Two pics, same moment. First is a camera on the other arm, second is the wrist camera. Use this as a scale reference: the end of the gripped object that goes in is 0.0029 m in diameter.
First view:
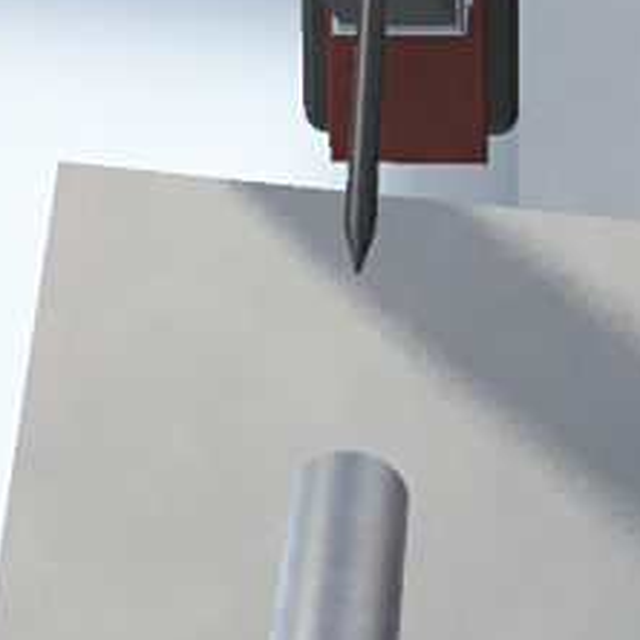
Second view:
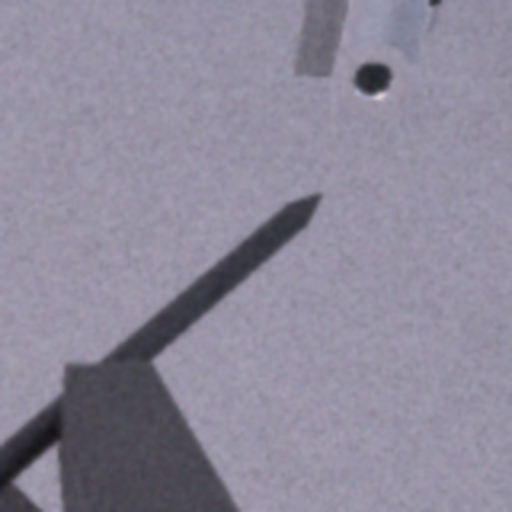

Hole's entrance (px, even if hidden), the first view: (350, 495)
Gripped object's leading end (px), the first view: (357, 272)
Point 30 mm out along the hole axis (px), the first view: (376, 259)
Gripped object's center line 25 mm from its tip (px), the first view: (370, 43)
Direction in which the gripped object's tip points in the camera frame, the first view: [-0.11, 0.77, -0.63]
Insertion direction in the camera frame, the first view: [-0.15, 0.45, -0.88]
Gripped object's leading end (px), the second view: (320, 194)
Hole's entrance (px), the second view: (373, 80)
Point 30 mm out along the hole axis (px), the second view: (339, 244)
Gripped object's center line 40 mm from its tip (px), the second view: (64, 413)
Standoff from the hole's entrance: 24 mm
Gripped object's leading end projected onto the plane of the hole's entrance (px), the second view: (350, 66)
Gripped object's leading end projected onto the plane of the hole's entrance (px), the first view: (333, 467)
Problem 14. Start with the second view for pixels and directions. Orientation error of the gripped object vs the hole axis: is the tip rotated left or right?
Right
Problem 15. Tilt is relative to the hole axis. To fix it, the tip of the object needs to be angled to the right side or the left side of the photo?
It needs to be angled to the left side.
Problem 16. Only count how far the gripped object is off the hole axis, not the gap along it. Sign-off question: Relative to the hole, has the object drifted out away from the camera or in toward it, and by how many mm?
In toward the camera, 1 mm
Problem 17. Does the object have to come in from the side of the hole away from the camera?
No
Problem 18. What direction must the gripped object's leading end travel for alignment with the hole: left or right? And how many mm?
Right, 3 mm
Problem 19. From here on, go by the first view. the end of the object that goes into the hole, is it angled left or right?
right
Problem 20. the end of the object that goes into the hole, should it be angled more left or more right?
left
